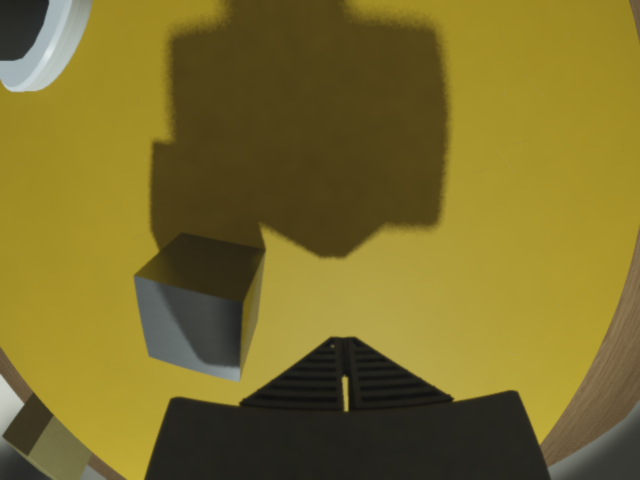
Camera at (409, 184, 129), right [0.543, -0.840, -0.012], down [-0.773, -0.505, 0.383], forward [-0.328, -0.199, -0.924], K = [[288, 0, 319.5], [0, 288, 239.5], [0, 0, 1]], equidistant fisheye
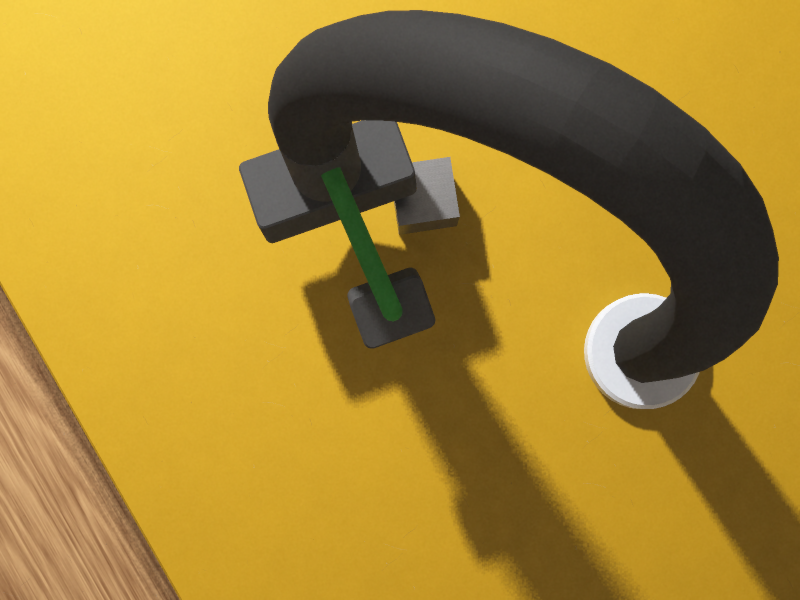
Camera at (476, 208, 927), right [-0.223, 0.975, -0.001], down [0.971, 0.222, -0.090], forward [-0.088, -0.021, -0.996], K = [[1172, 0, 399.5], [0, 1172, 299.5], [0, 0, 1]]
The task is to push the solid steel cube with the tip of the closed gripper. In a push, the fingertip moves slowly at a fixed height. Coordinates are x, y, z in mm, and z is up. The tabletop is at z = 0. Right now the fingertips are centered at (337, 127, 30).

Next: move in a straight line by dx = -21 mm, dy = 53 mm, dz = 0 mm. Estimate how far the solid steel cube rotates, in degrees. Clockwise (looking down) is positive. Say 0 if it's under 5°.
0
